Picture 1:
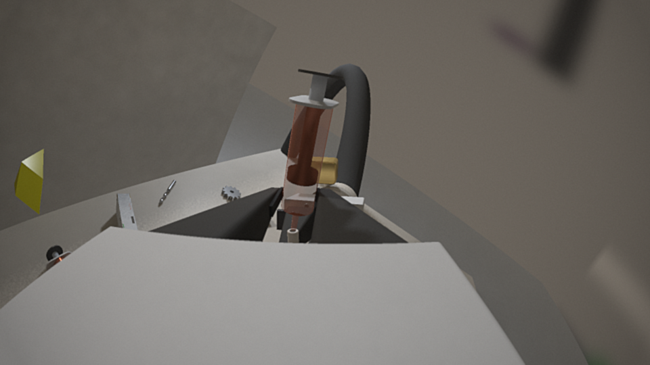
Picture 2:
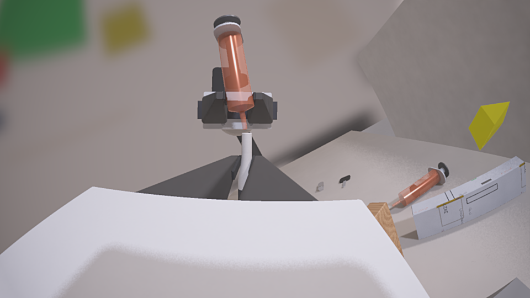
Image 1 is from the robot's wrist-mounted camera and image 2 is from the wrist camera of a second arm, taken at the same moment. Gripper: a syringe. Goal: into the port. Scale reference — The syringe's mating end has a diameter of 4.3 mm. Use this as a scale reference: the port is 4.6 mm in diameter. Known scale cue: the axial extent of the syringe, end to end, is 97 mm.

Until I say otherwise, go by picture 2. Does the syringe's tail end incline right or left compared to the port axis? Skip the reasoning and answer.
left
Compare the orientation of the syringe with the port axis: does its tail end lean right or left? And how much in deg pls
left, 11 degrees
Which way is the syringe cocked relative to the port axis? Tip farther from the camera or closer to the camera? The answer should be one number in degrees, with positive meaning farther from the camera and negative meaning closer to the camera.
-7
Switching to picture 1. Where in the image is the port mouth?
(292, 230)
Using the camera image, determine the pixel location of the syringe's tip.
(293, 229)
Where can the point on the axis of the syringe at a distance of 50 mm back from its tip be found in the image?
(305, 156)
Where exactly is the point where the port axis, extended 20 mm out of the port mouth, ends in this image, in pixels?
(291, 202)
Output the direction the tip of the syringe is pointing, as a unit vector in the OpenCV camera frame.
[-0.19, 0.89, 0.41]
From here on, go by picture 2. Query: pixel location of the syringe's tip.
(245, 129)
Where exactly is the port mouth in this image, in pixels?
(246, 132)
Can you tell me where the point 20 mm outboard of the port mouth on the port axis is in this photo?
(247, 105)
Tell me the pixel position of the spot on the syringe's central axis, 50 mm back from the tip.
(234, 68)
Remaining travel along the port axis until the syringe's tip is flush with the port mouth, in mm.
2.8 mm
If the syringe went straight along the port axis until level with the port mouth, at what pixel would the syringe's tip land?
(245, 132)
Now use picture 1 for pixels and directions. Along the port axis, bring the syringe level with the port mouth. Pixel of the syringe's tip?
(293, 232)
